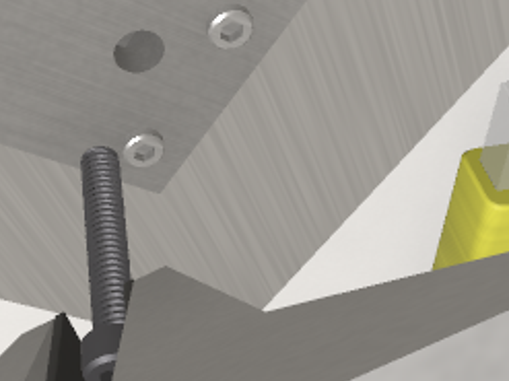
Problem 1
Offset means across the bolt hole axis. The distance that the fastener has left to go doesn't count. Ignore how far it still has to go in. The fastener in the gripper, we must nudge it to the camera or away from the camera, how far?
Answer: To the camera, 9.8 mm.
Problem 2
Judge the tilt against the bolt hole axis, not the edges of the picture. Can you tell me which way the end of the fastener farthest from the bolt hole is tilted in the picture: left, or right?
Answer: Left
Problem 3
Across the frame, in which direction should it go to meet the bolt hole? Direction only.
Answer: right
